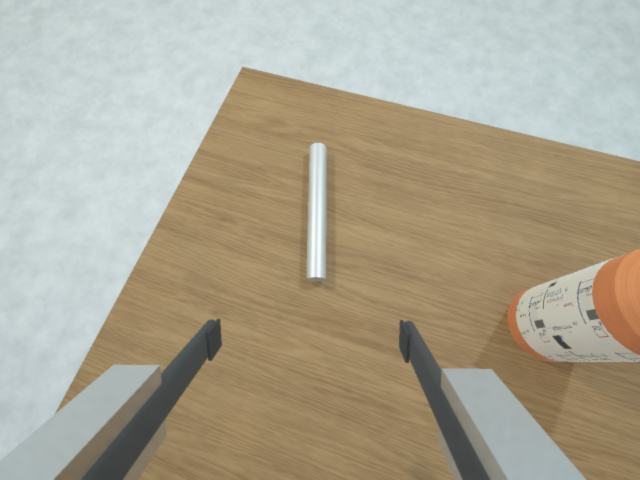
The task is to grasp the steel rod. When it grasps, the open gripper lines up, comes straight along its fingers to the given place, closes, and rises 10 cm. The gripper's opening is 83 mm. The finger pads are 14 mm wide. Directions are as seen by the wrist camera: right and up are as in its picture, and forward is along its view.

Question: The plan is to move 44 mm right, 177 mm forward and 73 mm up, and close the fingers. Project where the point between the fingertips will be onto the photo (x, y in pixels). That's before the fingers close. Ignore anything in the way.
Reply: [359, 210]

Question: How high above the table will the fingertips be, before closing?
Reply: 7 mm

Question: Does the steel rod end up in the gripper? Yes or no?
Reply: No
